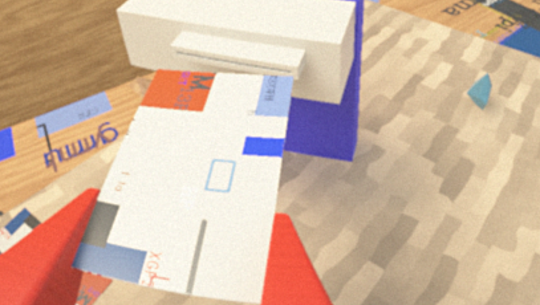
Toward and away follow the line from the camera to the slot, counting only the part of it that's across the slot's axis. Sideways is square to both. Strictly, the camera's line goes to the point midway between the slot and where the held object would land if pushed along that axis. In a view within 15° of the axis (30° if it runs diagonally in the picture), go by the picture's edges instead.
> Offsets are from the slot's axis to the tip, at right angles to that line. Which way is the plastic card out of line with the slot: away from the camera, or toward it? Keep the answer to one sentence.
It is out of line toward the camera.
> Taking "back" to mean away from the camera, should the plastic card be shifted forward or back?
back
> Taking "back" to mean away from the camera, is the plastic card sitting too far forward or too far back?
too far forward
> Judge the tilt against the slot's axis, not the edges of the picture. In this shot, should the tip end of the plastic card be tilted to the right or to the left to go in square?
It should be tilted to the right.
